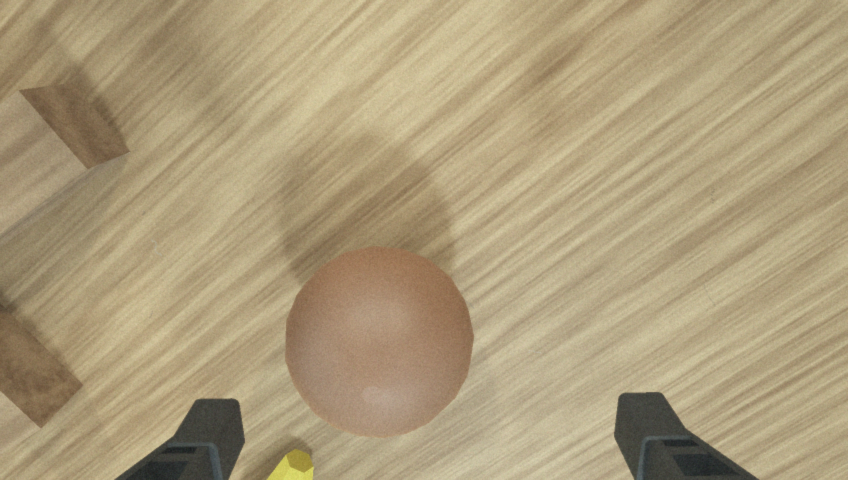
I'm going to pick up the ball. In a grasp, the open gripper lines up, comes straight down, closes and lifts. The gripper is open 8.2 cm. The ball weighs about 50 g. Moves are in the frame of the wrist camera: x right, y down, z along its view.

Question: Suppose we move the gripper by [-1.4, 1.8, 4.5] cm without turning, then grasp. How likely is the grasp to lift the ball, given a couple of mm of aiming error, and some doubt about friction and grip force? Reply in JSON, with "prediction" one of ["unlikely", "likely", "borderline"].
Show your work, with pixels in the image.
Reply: Open fingertips: [245, 433] and [518, 429]
Their height above the table: 3.3 cm
Way in: clear.
The fingers overlap it by 0.8 cm from their tips.
They meet a corner or a slope.
That's too steep for friction to hold.
Answer: {"prediction": "unlikely"}
